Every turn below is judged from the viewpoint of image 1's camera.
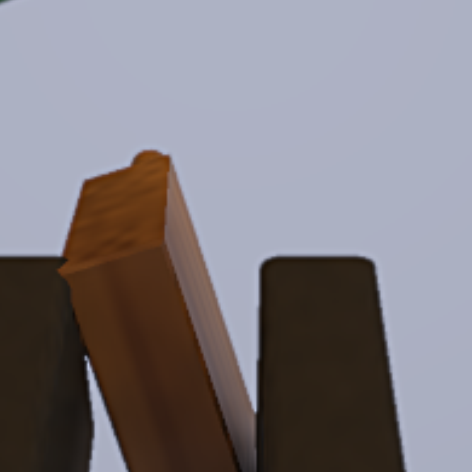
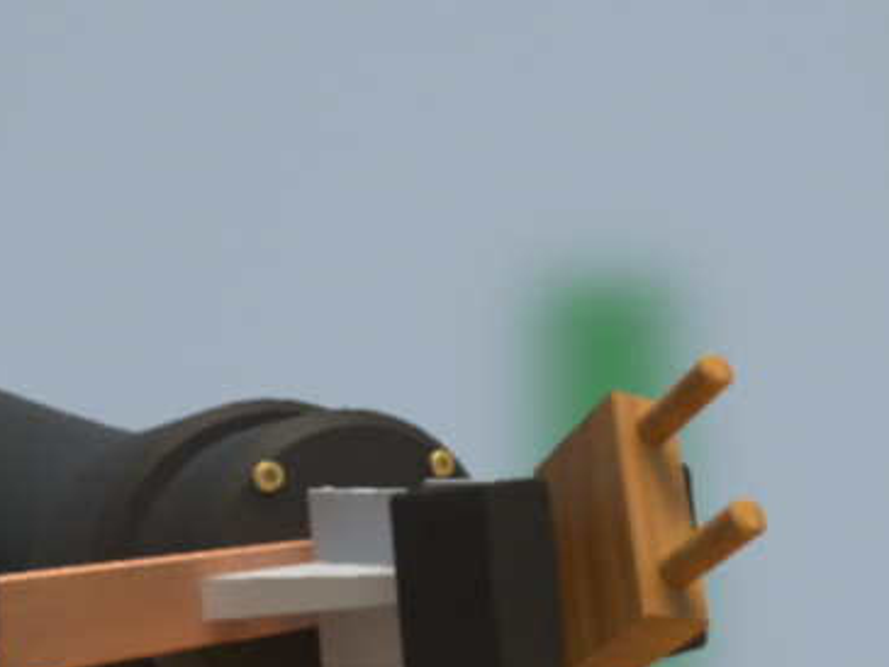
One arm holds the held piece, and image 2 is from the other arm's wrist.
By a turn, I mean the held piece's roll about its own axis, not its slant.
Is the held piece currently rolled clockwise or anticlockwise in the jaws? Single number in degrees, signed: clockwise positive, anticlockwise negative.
-17

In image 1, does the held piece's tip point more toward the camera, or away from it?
away
